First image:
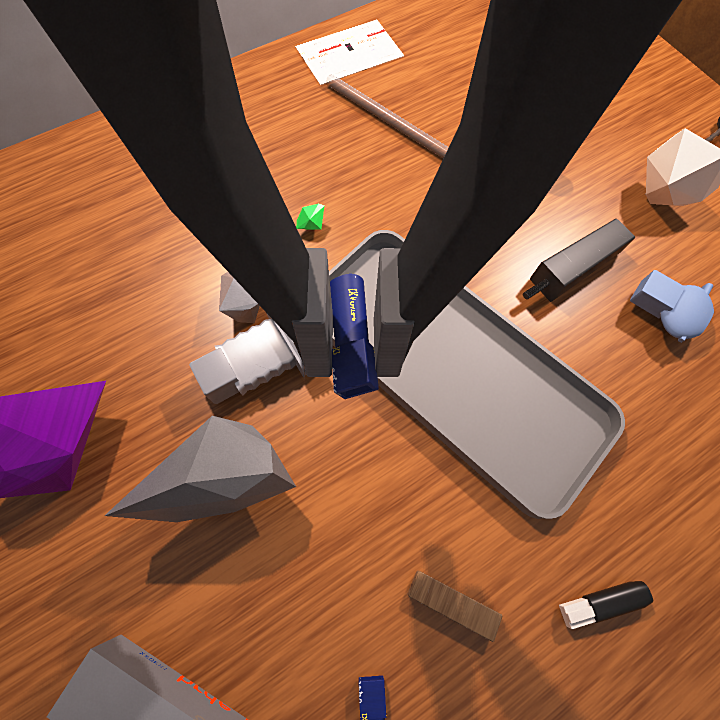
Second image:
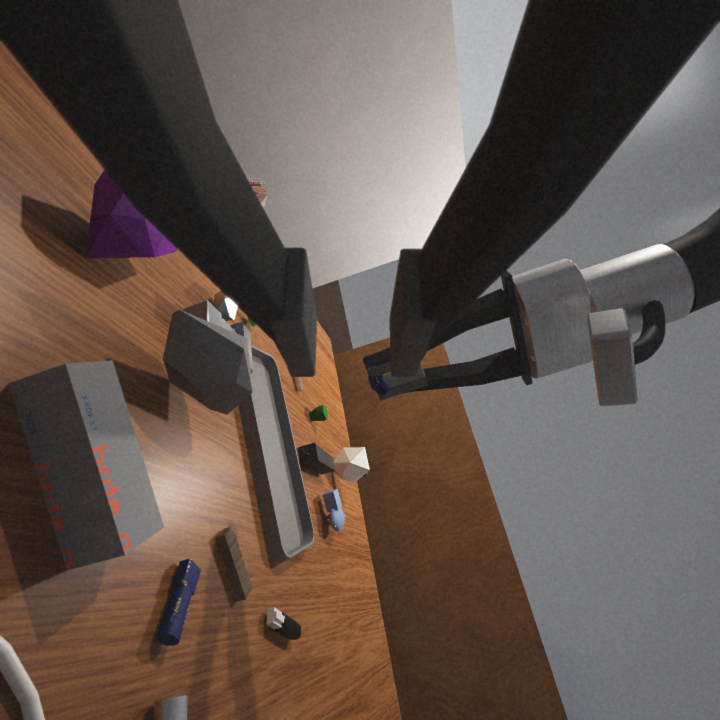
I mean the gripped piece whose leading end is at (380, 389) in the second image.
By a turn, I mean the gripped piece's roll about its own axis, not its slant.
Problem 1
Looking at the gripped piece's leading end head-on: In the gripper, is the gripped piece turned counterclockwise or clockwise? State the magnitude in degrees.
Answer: counterclockwise, 28°
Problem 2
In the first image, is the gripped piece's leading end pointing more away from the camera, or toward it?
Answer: toward
